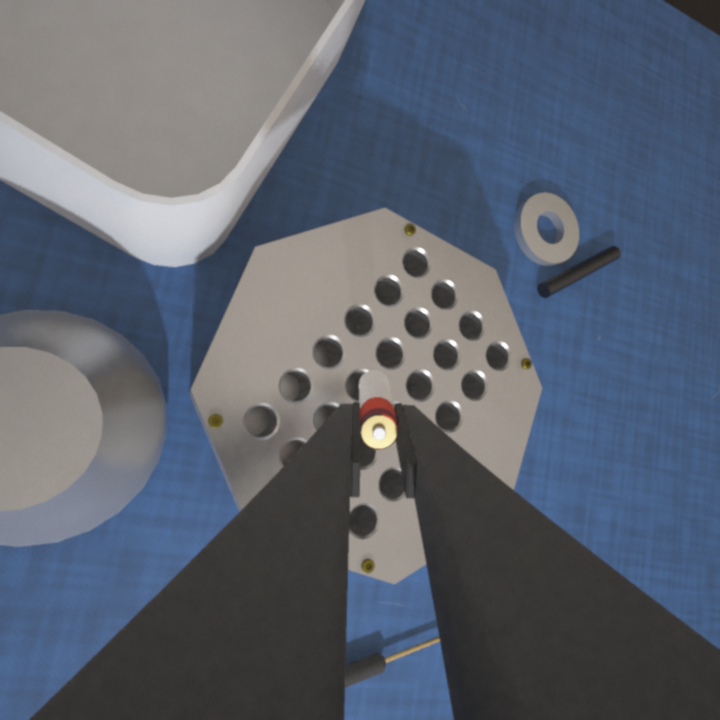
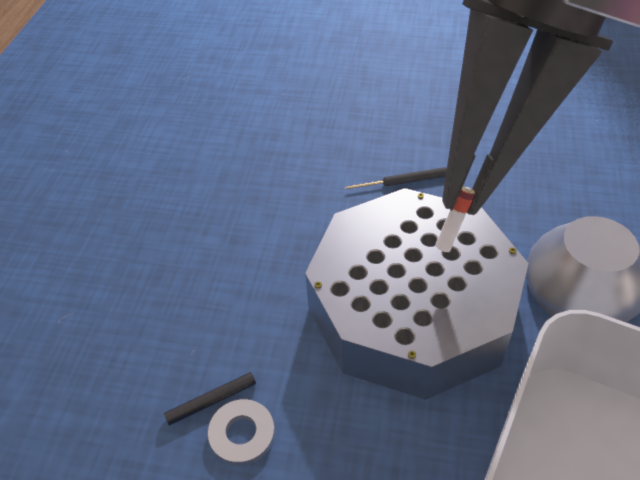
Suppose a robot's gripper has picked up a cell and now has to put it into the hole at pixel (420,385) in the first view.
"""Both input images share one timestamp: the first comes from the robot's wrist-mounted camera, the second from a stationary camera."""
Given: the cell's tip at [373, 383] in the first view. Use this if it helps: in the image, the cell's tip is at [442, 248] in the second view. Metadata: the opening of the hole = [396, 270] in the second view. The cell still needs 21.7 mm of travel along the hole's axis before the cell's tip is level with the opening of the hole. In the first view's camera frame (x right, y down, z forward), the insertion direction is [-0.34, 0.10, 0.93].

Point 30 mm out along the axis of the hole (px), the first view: [458, 381]
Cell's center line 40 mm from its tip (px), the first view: [378, 426]
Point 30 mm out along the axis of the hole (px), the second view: [398, 242]
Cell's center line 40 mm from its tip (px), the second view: [465, 195]
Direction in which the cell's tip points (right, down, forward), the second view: [-0.28, 0.85, 0.45]
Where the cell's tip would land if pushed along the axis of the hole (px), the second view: [439, 268]
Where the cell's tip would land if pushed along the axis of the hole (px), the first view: [353, 386]
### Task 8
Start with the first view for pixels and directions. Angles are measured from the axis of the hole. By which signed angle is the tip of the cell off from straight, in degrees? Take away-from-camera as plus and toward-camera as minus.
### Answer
+22.1°
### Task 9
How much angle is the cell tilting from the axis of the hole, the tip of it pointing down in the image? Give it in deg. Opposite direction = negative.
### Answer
-17.9
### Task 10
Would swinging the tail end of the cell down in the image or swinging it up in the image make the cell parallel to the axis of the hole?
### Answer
Up
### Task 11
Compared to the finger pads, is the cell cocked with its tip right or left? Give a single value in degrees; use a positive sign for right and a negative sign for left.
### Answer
0.0
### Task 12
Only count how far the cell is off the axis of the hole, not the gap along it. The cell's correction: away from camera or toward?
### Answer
Away from the camera.
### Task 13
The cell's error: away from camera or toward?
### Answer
Toward the camera.
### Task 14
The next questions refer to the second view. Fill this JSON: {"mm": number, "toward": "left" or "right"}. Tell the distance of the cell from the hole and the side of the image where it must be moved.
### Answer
{"mm": 28.9, "toward": "left"}
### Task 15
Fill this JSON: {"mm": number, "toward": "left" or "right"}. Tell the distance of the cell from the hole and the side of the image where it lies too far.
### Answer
{"mm": 28.9, "toward": "right"}
